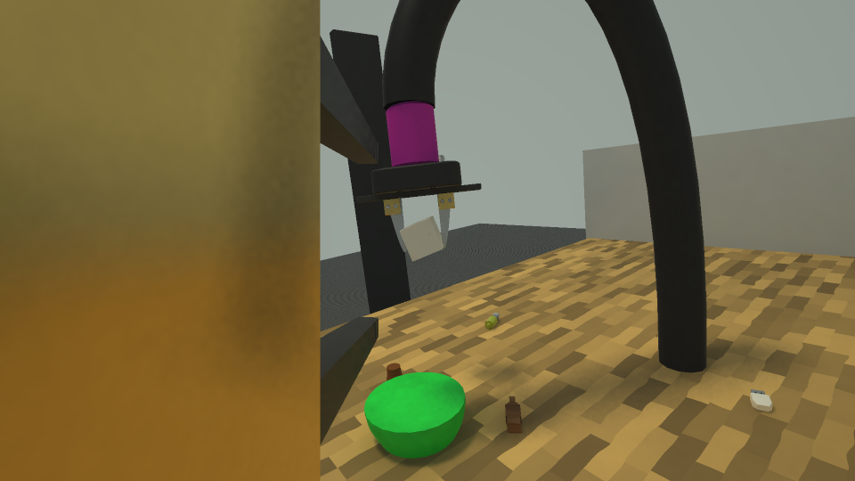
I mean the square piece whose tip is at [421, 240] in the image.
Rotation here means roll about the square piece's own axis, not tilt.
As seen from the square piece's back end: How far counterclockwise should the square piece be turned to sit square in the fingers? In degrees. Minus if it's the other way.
17
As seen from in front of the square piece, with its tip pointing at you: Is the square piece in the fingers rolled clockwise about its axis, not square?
No
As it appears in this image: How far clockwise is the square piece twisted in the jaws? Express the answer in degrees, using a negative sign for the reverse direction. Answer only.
-17
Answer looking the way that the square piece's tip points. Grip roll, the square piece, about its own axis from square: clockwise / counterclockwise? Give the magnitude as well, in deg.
Clockwise, 17°
